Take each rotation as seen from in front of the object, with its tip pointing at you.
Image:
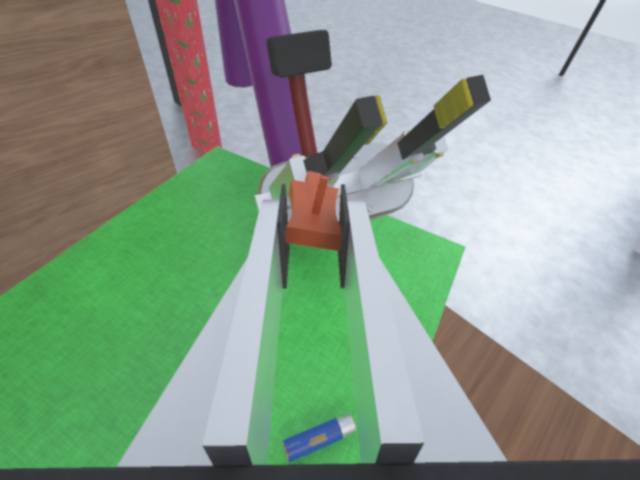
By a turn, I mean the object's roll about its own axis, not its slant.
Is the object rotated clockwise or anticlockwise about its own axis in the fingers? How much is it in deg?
anticlockwise, 12 deg
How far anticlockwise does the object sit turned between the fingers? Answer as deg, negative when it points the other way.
+12
